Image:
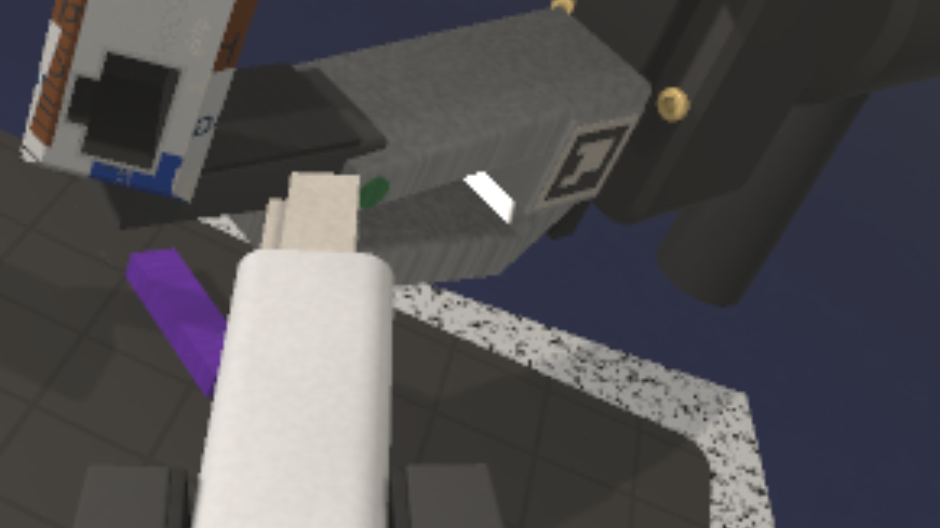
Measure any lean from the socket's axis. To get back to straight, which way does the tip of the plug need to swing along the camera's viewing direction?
Toward the camera
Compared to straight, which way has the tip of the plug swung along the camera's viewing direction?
Away from the camera
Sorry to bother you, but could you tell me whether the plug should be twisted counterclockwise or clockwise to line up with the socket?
Clockwise
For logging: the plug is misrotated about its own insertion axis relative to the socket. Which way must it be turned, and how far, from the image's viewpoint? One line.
clockwise 17.2 degrees
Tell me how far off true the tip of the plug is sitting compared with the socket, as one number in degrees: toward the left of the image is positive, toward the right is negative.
-4.8°
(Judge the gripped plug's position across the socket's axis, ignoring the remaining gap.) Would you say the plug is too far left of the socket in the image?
No
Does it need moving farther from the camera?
No.
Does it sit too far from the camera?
Yes.
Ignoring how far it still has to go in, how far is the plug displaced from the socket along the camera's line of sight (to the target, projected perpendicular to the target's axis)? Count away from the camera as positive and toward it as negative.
+10.6 mm
